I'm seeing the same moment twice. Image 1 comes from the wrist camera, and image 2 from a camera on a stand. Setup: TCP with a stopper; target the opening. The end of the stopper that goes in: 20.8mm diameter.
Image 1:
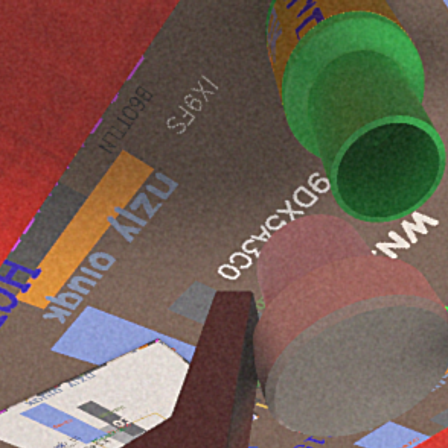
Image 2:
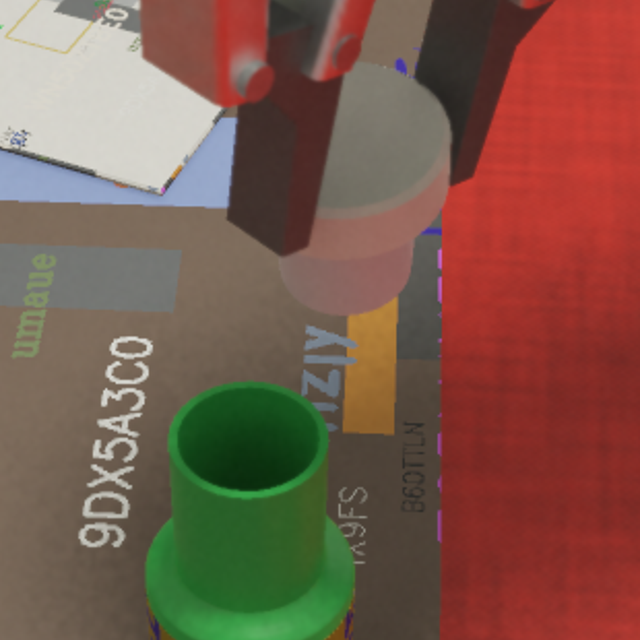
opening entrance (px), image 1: (388, 173)
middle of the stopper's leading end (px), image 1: (311, 263)
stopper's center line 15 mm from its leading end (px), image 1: (339, 321)
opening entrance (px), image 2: (248, 438)
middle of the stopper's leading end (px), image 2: (345, 264)
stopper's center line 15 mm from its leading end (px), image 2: (343, 194)
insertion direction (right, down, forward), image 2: [0.04, 0.66, 0.75]
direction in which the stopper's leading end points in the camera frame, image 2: [0.09, 0.55, 0.83]
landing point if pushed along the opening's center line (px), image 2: (341, 373)
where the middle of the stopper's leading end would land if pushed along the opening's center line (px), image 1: (291, 186)
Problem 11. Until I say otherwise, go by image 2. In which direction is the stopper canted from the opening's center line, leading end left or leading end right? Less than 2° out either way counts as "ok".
right
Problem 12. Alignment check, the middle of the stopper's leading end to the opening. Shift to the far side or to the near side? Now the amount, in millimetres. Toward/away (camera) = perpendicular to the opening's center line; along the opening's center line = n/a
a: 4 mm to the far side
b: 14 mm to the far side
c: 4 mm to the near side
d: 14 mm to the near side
d
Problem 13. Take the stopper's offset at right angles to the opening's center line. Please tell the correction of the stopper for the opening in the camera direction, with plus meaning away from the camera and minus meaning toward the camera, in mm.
-14 mm
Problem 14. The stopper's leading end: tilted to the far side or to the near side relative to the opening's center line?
far side
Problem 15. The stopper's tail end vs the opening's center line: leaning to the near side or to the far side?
near side
